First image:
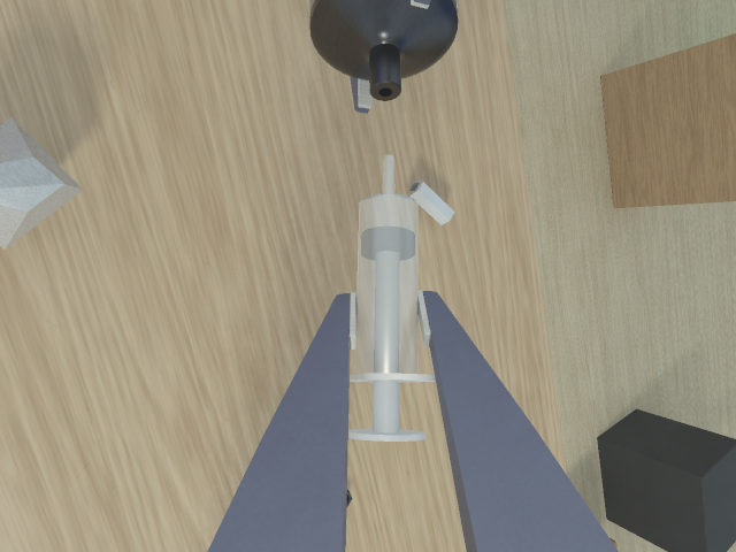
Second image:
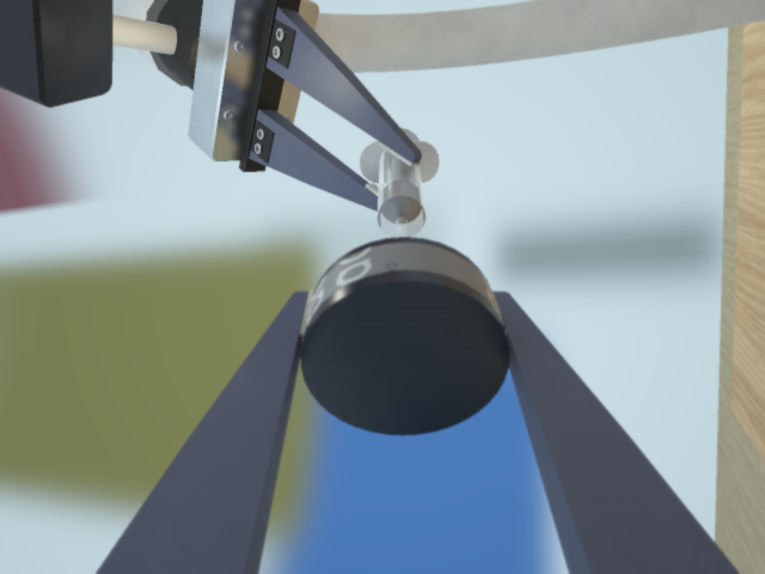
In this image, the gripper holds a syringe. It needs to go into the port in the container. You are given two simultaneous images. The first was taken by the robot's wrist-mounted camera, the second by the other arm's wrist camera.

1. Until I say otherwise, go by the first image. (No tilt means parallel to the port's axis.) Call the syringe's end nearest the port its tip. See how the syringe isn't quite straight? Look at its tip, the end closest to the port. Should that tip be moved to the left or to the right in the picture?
Left
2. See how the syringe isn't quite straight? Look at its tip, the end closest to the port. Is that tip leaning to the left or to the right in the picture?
Right
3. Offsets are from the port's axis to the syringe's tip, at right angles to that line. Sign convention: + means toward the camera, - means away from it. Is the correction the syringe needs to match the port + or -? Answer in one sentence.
The correction is +.
